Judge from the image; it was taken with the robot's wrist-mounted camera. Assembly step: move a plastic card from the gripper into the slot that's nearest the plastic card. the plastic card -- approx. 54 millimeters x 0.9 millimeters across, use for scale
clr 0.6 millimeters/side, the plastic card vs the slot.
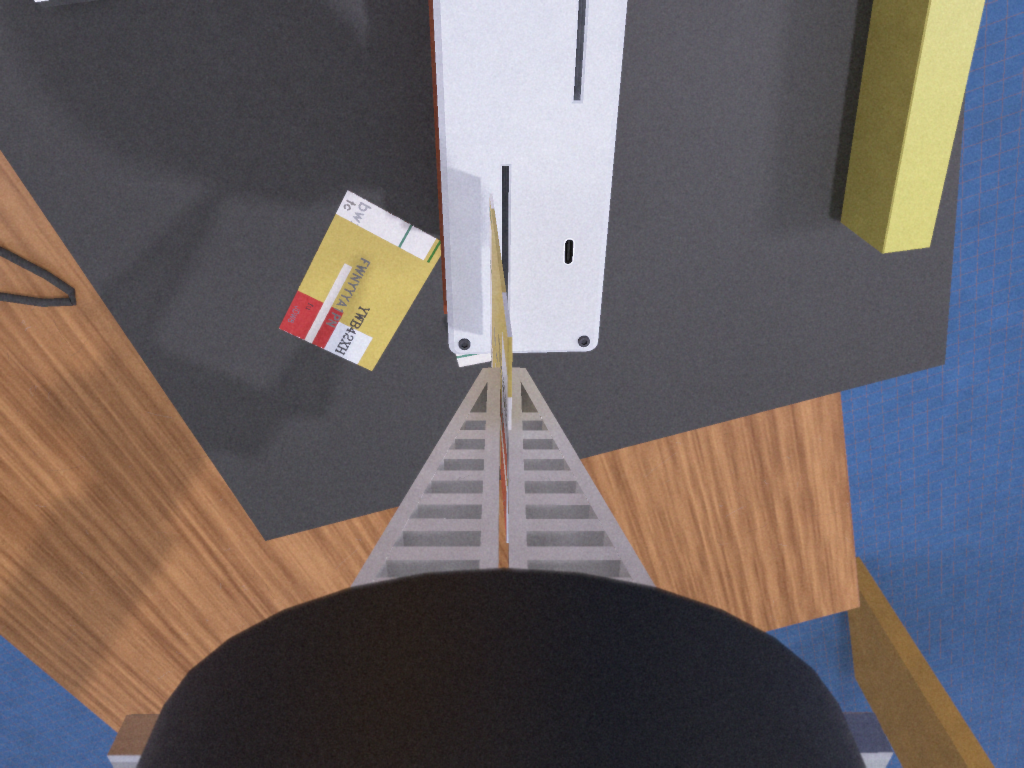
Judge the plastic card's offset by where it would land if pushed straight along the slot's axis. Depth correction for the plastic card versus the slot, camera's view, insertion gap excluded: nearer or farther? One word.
nearer

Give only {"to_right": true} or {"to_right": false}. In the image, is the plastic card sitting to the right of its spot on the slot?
{"to_right": false}

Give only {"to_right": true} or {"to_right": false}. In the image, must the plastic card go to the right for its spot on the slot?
{"to_right": true}
